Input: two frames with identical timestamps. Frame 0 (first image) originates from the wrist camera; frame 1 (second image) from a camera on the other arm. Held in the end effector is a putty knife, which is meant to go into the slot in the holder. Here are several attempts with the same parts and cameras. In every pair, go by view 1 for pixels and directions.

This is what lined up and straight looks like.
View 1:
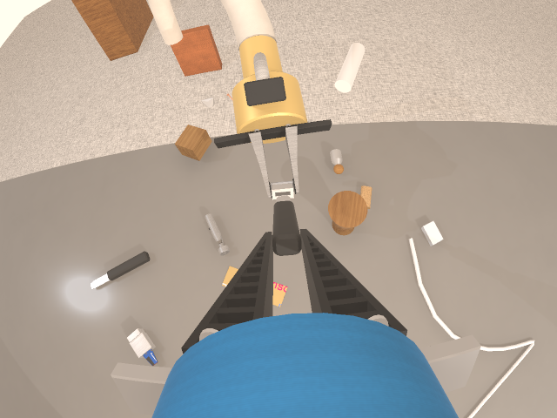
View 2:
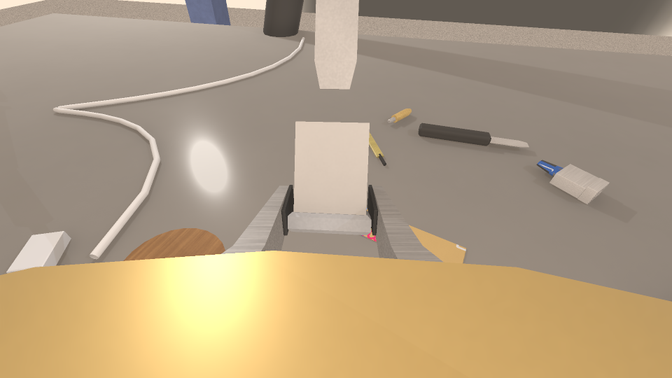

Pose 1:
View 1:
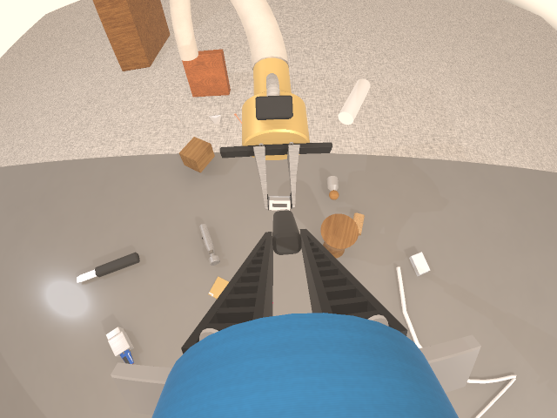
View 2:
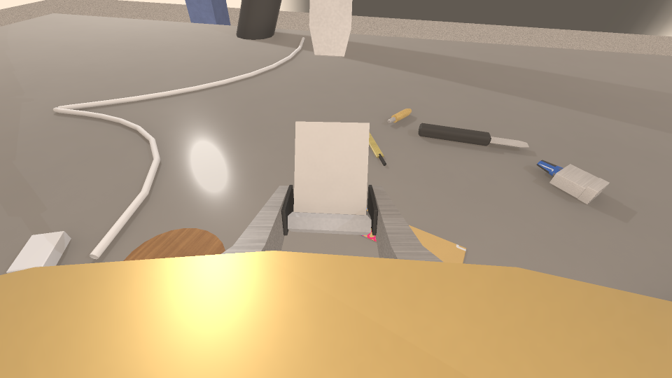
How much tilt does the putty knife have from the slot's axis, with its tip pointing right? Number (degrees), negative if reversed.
0.0
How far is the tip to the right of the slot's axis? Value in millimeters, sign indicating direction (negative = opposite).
2
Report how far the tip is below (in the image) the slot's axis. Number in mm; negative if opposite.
1
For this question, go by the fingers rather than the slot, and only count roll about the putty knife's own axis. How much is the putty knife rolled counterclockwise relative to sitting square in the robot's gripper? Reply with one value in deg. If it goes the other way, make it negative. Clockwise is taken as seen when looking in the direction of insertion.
0.1
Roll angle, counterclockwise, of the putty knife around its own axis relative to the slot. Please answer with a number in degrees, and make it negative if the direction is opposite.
6.5
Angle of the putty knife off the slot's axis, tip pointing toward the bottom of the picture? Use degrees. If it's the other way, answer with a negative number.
0.0
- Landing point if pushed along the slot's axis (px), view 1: (281, 206)
